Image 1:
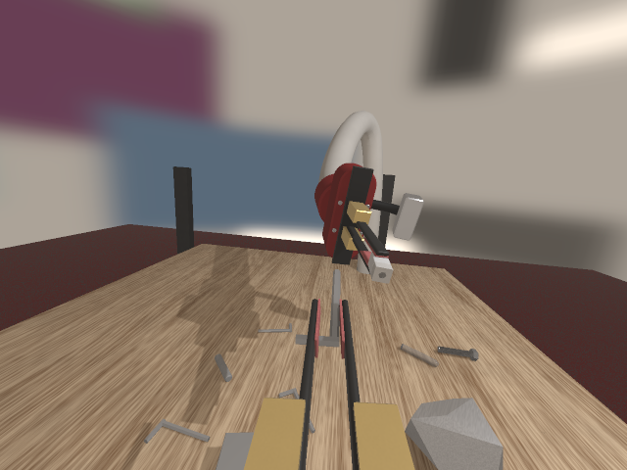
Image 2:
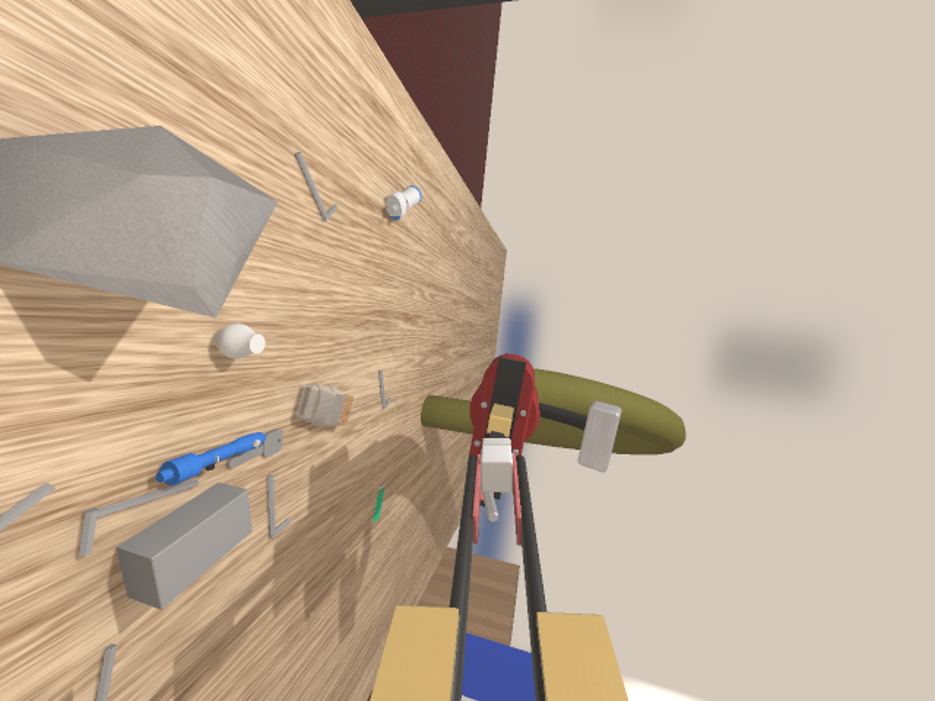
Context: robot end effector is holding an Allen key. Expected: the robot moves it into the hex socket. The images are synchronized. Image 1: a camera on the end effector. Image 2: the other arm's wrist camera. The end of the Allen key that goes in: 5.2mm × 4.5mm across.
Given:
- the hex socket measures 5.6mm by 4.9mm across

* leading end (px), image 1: (336, 271)
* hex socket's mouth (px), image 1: (382, 275)
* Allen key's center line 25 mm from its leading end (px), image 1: (335, 297)
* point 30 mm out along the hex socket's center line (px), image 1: (391, 301)
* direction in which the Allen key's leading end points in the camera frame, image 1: [0.11, -0.50, 0.86]
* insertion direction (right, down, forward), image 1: [0.08, -0.38, 0.92]
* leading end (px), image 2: (493, 517)
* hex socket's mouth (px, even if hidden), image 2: (496, 452)
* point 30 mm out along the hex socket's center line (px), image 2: (496, 429)
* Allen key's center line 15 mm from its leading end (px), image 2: (489, 500)
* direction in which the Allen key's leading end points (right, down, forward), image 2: [0.07, 0.11, -0.99]
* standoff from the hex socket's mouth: 4 mm
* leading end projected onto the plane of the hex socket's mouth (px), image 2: (493, 522)
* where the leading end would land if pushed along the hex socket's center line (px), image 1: (336, 268)

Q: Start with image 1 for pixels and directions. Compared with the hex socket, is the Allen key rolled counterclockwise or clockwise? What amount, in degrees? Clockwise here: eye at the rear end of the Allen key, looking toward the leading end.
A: Unclear from this view: probably between 6° clockwise and 25° counterclockwise. I'd look again from closer, or from another side.

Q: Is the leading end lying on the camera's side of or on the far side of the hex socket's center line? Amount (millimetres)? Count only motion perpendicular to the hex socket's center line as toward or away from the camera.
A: 11 mm to the camera's side

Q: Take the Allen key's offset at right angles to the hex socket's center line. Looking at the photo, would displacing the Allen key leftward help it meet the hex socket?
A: No

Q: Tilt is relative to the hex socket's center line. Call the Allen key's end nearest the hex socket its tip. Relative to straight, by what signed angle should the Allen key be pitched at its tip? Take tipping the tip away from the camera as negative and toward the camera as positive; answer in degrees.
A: -8°

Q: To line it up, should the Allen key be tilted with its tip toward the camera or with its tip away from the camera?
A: Tilt it 8° with its tip away from the camera.

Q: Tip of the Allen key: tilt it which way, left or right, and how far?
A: 3° to the left

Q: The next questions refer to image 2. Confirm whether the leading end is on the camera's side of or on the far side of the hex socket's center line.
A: far side

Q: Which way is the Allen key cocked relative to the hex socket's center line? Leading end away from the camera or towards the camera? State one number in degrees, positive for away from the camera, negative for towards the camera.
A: 0
